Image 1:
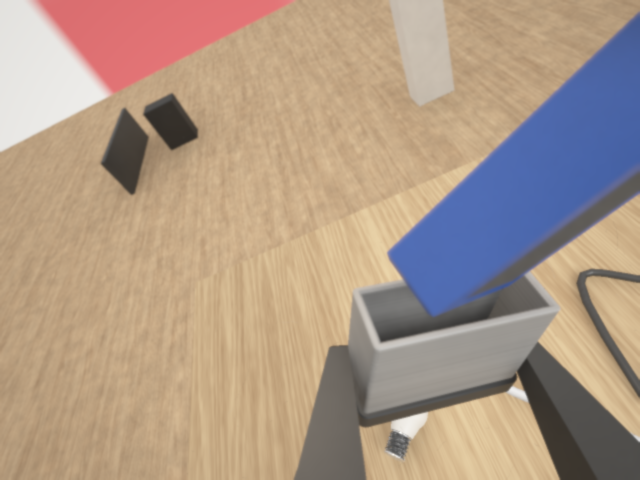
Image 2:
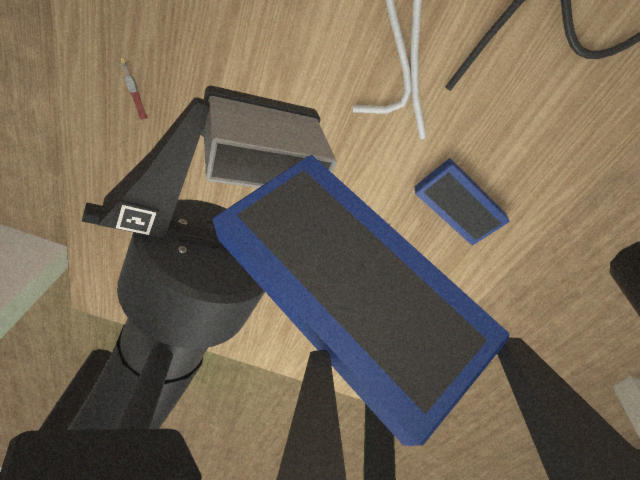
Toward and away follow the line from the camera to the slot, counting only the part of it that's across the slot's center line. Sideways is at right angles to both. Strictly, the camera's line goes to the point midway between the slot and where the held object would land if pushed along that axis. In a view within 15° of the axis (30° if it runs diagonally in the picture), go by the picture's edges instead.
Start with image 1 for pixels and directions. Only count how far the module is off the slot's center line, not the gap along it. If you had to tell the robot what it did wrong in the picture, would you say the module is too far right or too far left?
I'd say it's too far left.

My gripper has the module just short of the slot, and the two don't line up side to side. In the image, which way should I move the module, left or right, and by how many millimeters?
Right, 2 mm

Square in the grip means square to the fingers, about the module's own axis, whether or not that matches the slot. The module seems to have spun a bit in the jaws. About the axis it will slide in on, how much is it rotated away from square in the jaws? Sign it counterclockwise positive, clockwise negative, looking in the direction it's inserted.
-4°

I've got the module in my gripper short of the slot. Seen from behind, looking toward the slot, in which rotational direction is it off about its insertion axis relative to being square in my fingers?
Clockwise

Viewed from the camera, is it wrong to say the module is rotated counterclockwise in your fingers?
Yes

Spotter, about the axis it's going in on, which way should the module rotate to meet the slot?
Clockwise

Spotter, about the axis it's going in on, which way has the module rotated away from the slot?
Counterclockwise

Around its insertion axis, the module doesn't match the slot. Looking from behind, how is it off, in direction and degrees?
Counter-clockwise by 22°

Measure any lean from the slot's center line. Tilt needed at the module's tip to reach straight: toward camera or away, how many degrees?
Away, 21°

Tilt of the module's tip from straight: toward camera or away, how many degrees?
Toward, 21°

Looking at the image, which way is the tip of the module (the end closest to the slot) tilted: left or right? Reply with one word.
left

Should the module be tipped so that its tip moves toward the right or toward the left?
Its tip should move toward the right.

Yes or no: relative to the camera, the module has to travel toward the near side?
No
